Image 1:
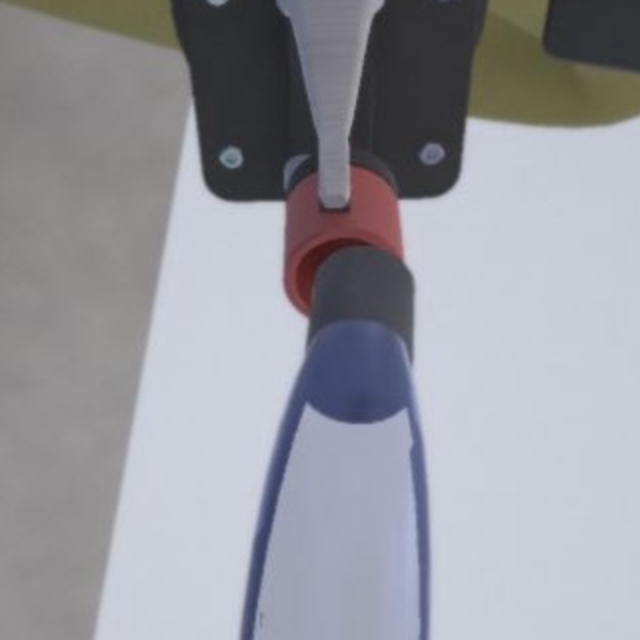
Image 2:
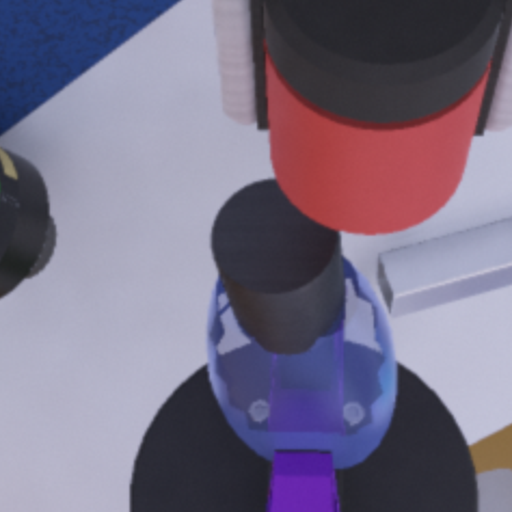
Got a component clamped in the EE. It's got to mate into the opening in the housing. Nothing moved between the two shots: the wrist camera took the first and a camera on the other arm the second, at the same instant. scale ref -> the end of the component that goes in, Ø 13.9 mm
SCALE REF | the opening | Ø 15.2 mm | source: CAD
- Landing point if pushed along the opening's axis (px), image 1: (361, 230)
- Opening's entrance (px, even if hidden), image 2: (368, 150)
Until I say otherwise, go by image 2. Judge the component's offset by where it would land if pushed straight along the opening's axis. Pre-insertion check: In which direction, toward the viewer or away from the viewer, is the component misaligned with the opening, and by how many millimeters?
Toward the viewer, 2.4 mm
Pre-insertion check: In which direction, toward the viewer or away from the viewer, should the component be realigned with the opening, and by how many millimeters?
Away from the viewer, 2.4 mm
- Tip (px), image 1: (364, 284)
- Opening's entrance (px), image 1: (344, 281)
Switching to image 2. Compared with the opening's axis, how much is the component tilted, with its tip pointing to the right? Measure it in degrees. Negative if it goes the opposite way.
-4
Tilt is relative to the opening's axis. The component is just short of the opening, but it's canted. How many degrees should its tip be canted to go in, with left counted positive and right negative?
-4°
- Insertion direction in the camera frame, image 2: [0.02, -0.33, -0.94]
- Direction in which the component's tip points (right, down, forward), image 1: [0.09, -0.78, 0.62]
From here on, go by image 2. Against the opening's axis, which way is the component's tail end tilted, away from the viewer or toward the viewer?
Away
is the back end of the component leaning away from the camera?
yes
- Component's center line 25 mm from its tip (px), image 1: (353, 423)
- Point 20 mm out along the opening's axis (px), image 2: (358, 250)
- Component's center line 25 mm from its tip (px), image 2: (292, 317)
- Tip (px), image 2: (274, 235)
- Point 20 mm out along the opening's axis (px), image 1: (347, 371)
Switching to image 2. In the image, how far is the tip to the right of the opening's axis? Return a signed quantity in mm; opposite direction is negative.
-9.2
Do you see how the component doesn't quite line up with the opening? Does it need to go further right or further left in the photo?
It needs to go further right.
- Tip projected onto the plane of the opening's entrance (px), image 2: (271, 169)
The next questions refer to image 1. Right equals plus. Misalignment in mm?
2.9 mm
